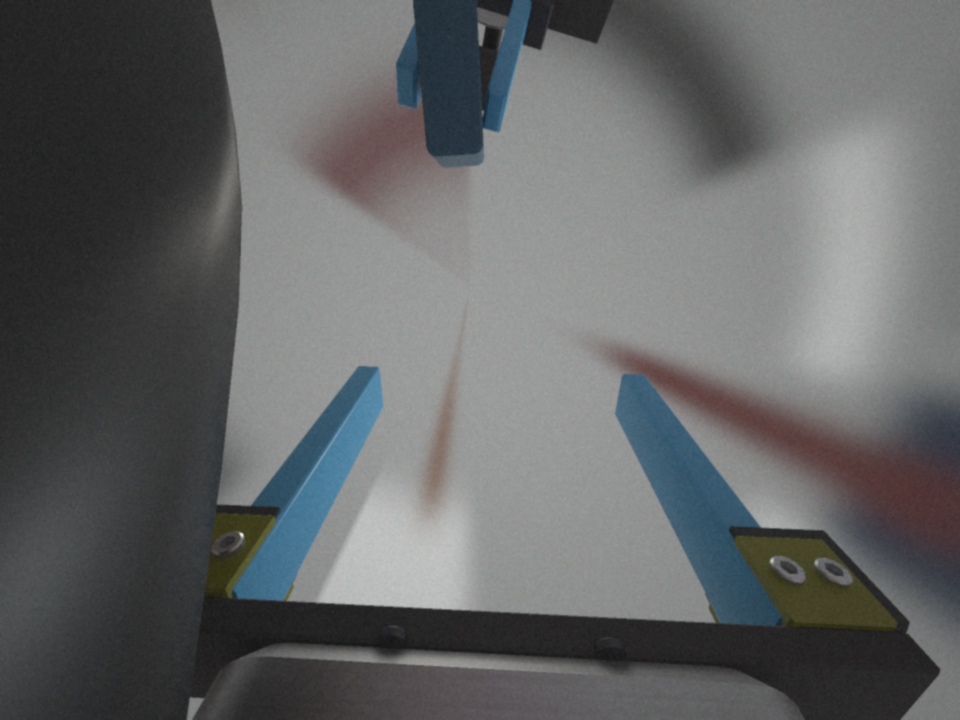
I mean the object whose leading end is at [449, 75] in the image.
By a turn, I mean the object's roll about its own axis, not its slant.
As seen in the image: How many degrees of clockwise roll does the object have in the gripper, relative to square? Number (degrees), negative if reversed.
-17
